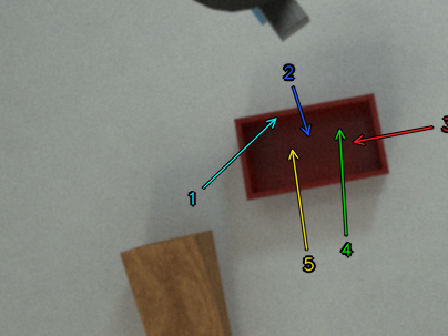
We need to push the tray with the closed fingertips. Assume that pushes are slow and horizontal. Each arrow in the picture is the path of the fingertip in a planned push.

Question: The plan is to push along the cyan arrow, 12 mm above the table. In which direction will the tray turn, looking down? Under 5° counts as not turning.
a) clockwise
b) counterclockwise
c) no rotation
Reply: a
